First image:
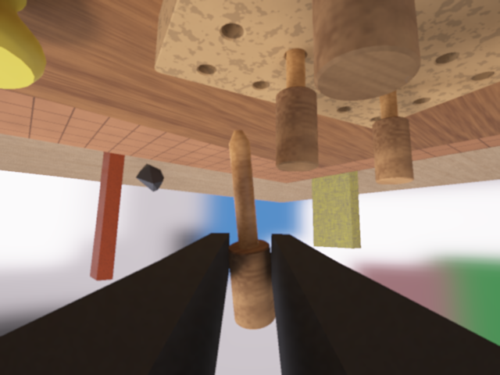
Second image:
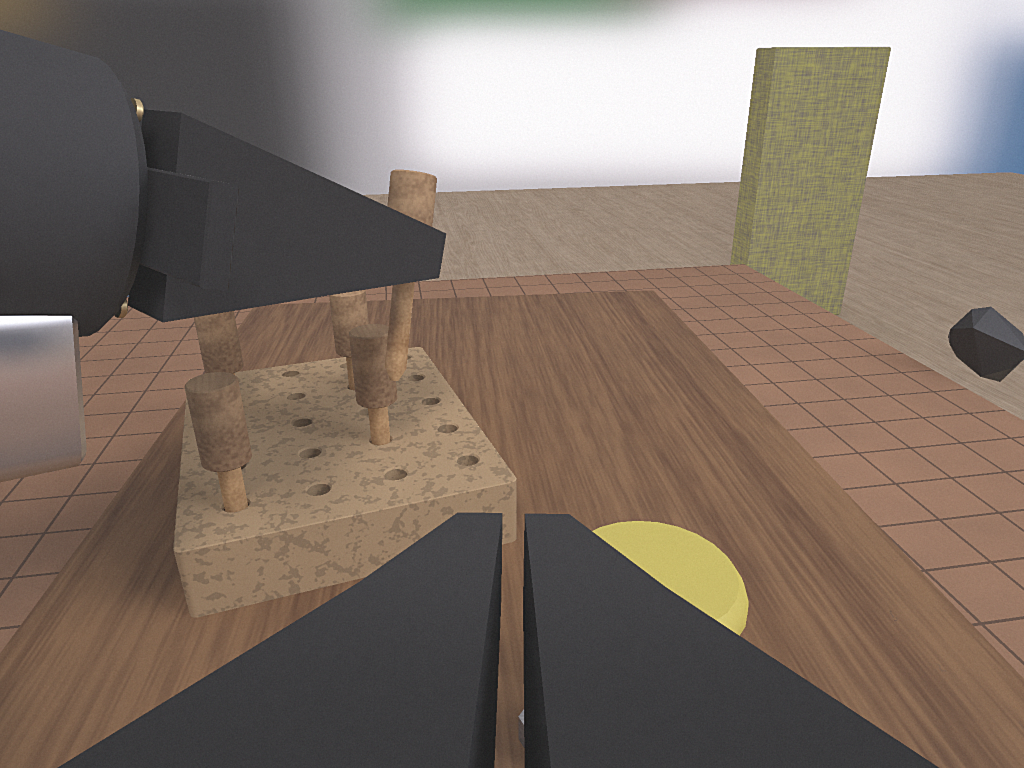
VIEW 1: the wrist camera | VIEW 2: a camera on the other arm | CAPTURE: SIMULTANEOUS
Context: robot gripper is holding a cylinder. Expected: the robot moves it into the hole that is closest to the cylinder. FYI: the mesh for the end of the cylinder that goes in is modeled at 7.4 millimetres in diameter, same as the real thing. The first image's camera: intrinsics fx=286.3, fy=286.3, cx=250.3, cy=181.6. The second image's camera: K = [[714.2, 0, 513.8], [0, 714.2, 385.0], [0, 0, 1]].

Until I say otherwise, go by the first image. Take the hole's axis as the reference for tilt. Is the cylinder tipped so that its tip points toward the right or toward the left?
Its tip points toward the left.
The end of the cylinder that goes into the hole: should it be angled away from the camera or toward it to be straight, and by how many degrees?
Away from the camera, 17°
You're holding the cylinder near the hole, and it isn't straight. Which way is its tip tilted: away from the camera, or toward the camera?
toward
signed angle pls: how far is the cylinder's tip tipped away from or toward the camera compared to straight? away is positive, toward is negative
-17°
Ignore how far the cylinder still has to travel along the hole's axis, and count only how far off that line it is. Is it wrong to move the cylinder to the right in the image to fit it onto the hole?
Yes
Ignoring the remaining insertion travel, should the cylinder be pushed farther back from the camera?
No.
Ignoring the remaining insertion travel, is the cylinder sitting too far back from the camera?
Yes.
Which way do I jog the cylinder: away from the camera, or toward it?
toward
